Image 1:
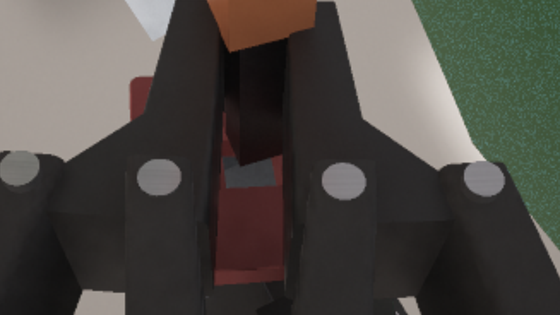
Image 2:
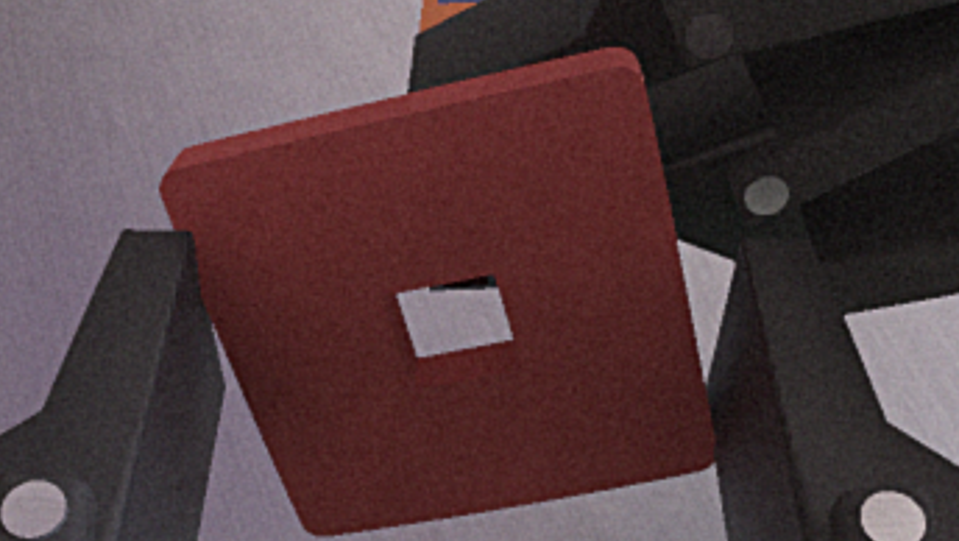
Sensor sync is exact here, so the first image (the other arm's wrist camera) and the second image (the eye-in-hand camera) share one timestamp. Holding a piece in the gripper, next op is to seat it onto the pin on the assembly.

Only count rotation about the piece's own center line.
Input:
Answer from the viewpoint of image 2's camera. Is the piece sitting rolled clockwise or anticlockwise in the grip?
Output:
Anticlockwise
